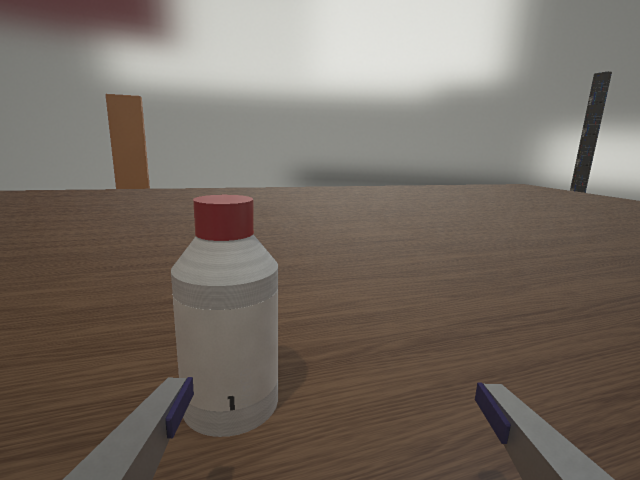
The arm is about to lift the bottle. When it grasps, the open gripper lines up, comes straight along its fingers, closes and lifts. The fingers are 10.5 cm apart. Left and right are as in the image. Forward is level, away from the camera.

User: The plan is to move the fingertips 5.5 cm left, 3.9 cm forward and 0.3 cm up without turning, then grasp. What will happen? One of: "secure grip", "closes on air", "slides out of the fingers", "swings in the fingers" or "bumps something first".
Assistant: slides out of the fingers

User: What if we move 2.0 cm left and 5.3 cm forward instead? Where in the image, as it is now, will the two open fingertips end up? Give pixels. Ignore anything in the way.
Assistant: (187, 317) and (393, 321)

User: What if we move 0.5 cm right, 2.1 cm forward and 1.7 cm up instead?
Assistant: (220, 316) and (472, 322)
